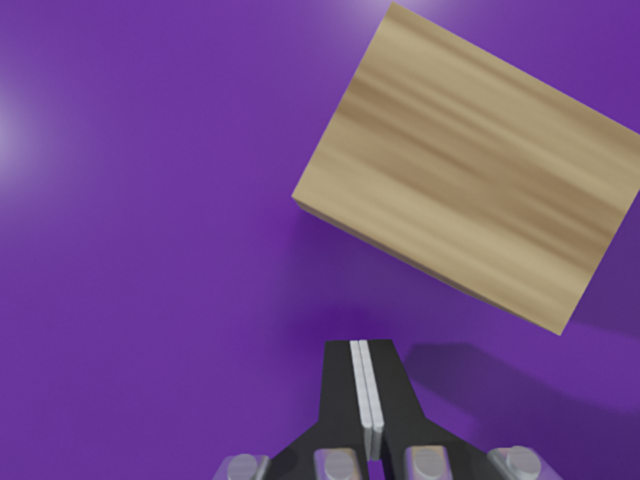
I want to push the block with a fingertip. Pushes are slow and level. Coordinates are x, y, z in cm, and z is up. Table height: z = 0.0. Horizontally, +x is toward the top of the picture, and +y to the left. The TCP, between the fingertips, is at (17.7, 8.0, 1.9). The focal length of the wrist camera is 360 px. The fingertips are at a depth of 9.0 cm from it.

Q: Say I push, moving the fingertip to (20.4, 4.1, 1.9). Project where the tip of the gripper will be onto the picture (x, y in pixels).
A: (515, 245)

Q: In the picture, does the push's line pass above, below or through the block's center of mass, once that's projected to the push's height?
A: Below it

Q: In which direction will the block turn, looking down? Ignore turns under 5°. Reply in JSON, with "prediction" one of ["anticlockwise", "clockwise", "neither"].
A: {"prediction": "anticlockwise"}
